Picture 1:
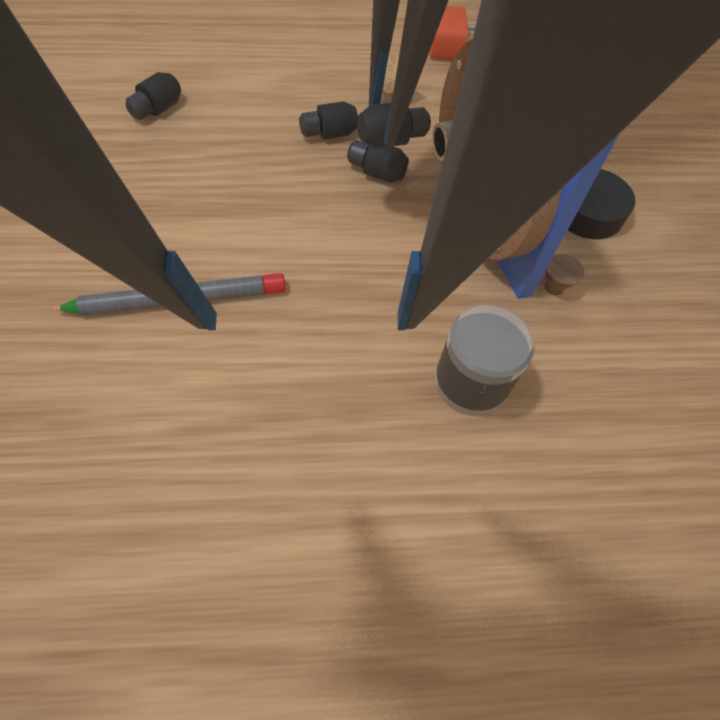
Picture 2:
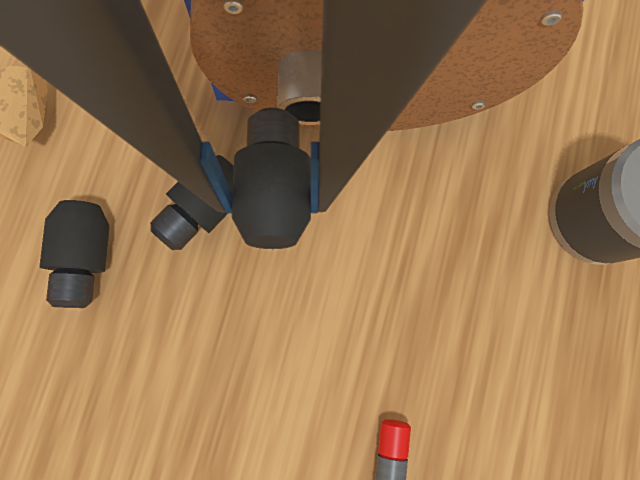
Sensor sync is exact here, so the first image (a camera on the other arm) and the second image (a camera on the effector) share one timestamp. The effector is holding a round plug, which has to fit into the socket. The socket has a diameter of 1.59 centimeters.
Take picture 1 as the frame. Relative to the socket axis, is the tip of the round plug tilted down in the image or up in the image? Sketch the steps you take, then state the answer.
Tip at (426, 121)
30 mm back along its center line: (376, 126)
If it were straight, that would be at (375, 130)
The difference has a component of 4.1 px up in the image
At about 1.97 px/mm, that's 4.1 / 1.97 = 2.1 mm
Its back end leans asin(2.1 / 30) = 4° that way, so its tip points down in the image
So: Down
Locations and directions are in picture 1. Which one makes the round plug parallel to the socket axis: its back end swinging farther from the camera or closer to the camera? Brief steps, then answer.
Tip at (426, 121)
30 mm back along its center line: (376, 126)
If it were straight, that would be at (375, 130)
The difference has a component of 1.1 px closer to the camera
At about 0.54 px/mm, that's 1.1 / 0.54 = 2.0 mm
Its back end leans asin(2.0 / 30) = 4° that way, so its tip points farther from the camera
So: Farther
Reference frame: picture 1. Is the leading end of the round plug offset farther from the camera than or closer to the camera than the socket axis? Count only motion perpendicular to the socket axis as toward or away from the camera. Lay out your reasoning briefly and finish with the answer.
Picture 1: tip at (426, 121), socket at (439, 142)
Picture 2: tip at (273, 116), socket at (309, 111)
Let g be the gap along the axis, d the offset away from picture 1's camera, and s the offset downward in picture 1
s ≈ -11.7 mm
In picture 1 it looks 5.8 mm out along the axis: 0.92 g + 0.39 d + 0.01 s = 5.8
In picture 2 it looks -10.7 mm across the axis (right is positive): -0.77 d + 0.64 s = -10.7
Solving: g = 4.7 mm, d = 4.2 mm
So: Farther
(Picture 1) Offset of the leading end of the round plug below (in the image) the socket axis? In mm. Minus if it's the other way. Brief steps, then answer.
Tip at (426, 121), socket at (439, 142)
Gap along the axis ≈ 4.6 mm
Pushed straight in, it lands at (434, 120)
Its miss has a component of 22.4 px up in the image
Scale that way ≈ 1.91 px/mm
Offset = 22.4 / 1.91 = 11.7 mm
So: -11.7
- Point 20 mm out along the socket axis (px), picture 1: (406, 148)
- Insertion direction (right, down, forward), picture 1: [0.95, -0.24, 0.19]
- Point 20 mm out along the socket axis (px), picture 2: (309, 173)
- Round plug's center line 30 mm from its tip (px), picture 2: (271, 212)
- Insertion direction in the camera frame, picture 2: [0.00, -0.98, 0.17]
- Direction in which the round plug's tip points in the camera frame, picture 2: [-0.01, -0.96, 0.27]
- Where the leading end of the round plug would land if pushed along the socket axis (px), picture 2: (273, 102)
